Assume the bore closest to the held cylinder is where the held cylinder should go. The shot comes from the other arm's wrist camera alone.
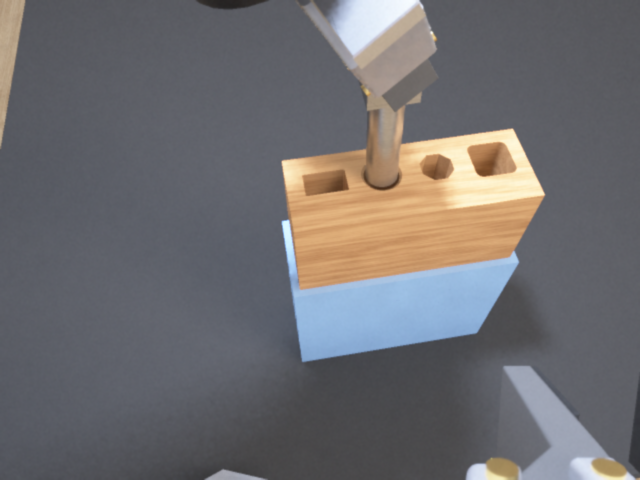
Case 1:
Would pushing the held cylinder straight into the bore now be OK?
Yes. It's lined up and straight, so guide it straight in.
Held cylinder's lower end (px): x=381, y=174
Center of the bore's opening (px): x=381, y=174
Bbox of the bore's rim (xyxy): [363, 160, 399, 188]
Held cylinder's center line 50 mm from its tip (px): x=385, y=110
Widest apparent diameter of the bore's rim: 36 px
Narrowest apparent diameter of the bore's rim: 28 px
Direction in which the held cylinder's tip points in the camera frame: [0.06, 0.52, 0.85]
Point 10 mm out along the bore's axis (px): x=383, y=163
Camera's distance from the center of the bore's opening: 31.2 cm
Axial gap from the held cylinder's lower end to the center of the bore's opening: 0.5 mm
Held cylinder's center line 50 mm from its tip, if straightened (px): x=389, y=109
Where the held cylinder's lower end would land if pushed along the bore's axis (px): x=381, y=174
